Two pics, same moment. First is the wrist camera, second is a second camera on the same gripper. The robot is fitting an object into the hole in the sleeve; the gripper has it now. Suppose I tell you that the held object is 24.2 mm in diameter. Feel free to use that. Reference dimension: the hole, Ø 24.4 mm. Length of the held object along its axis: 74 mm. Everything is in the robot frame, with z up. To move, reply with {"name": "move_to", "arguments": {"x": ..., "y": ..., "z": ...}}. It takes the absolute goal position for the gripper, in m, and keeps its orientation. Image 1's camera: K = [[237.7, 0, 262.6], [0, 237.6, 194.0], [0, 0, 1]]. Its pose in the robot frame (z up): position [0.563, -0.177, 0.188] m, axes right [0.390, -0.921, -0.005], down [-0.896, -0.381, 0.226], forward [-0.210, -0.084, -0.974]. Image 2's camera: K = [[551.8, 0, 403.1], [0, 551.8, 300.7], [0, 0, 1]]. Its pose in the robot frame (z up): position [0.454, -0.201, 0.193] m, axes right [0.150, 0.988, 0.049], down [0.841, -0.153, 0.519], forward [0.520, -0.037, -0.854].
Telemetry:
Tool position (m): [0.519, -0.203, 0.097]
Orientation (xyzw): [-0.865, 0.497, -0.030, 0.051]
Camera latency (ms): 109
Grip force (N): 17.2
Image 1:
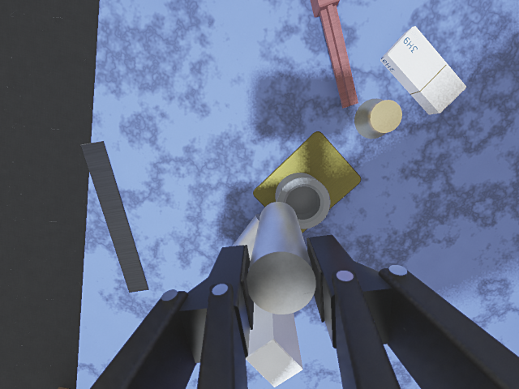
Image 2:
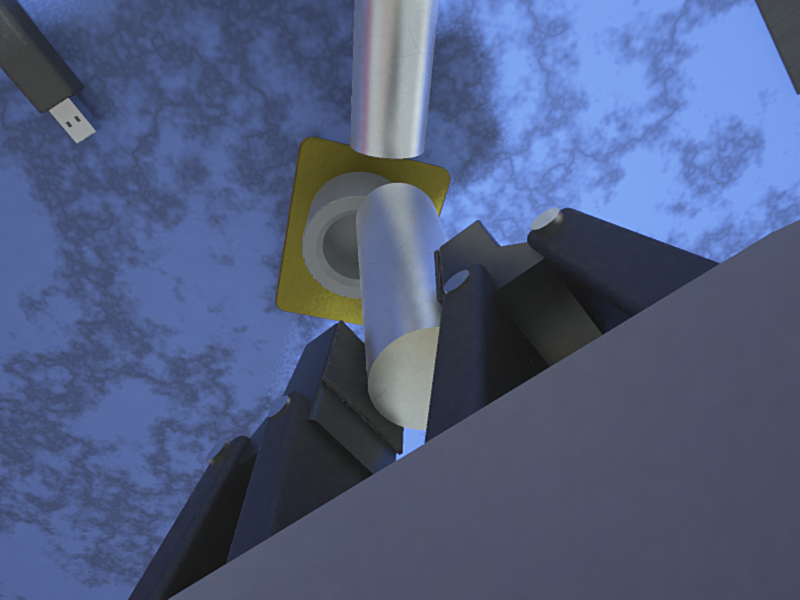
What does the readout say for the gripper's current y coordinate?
-0.203 m
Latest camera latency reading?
109 ms
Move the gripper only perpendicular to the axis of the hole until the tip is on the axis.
{"name": "move_to", "arguments": {"x": 0.533, "y": -0.217, "z": 0.097}}
